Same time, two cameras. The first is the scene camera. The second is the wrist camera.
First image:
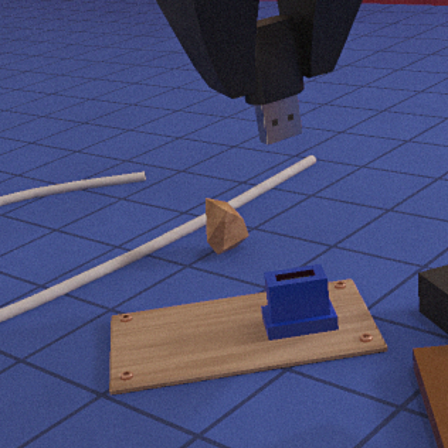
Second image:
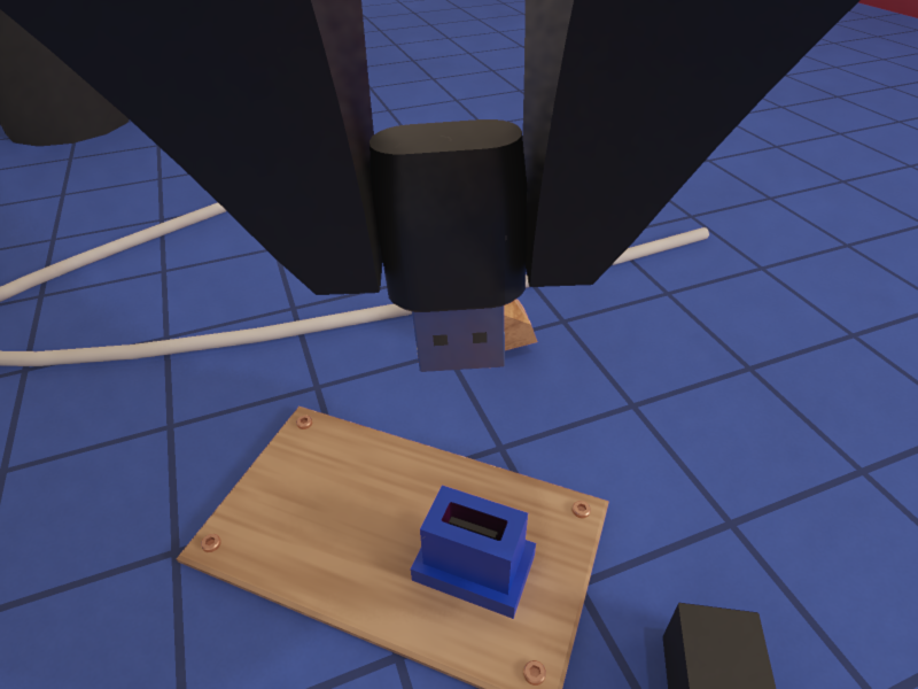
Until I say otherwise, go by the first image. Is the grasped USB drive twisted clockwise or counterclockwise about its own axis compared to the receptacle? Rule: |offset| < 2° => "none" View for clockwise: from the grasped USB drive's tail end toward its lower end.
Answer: counterclockwise
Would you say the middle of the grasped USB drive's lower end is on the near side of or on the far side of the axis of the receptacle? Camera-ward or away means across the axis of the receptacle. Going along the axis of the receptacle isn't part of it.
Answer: near side
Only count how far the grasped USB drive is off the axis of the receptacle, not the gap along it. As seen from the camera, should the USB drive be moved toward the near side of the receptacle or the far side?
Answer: far
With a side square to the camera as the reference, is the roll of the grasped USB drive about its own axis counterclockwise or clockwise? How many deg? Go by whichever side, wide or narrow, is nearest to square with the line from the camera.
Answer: counterclockwise, 30°
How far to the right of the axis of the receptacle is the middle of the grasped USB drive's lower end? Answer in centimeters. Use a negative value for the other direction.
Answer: -0.02
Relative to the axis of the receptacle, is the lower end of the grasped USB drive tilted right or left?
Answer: right
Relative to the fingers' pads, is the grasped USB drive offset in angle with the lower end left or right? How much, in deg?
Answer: right, 2°
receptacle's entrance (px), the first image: (295, 275)
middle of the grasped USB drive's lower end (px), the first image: (281, 138)
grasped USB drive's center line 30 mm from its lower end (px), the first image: (265, 31)
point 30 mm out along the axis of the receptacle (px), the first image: (286, 185)
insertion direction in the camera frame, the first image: [0.11, 0.86, 0.49]
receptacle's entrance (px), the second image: (474, 520)
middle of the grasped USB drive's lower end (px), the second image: (461, 360)
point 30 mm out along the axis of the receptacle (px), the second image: (475, 417)
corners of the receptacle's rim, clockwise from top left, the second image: (449, 501), (508, 520), (500, 541), (440, 521)
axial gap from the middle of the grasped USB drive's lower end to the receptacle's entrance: 4.57 cm
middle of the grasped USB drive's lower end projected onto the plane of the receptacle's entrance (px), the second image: (464, 535)
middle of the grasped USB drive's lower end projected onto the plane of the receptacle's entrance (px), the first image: (295, 280)
